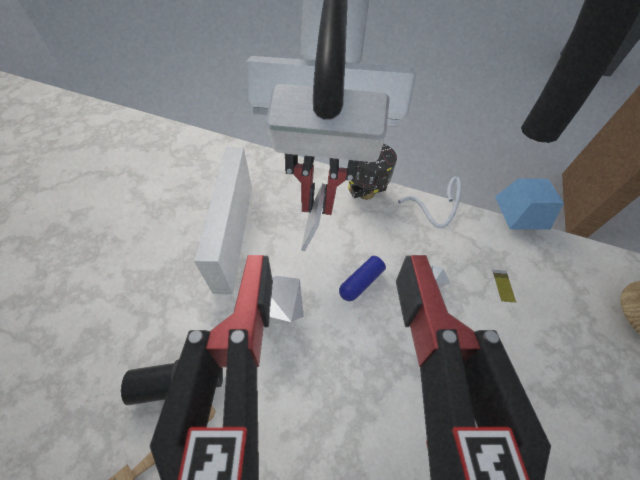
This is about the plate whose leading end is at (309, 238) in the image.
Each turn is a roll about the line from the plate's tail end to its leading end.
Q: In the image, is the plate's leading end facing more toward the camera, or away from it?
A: toward
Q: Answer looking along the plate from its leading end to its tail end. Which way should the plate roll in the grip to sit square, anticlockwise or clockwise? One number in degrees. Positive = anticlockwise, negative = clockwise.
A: 17.2
